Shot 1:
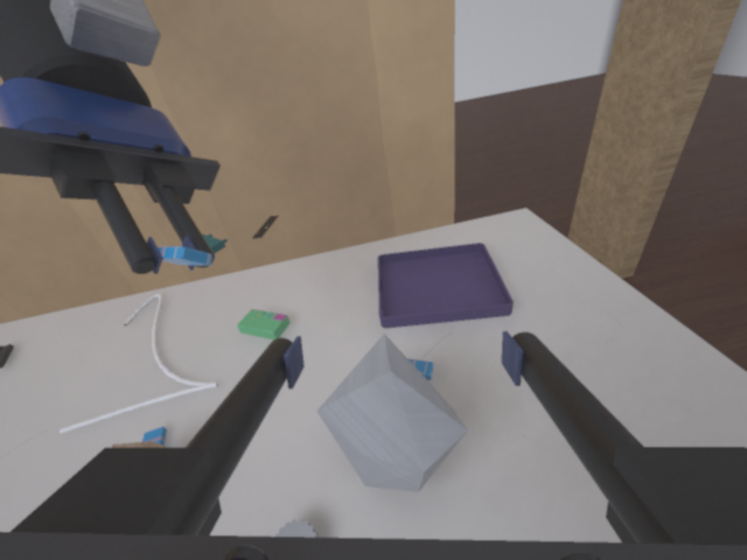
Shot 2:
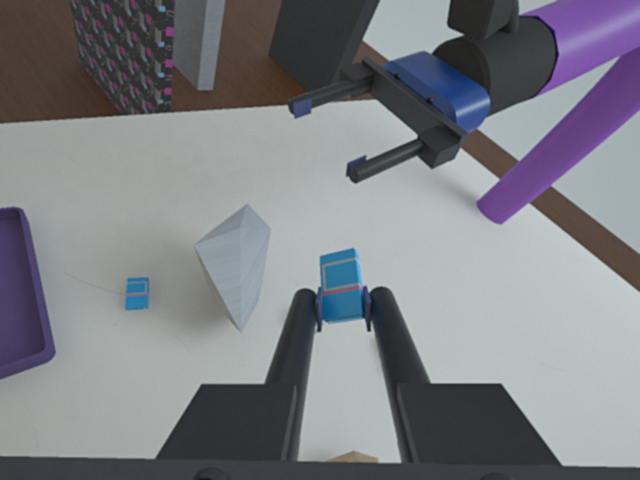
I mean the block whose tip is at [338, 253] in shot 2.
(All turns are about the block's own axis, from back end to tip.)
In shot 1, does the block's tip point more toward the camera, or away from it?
Toward
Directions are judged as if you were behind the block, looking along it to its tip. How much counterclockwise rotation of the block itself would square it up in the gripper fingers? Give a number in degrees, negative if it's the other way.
-18
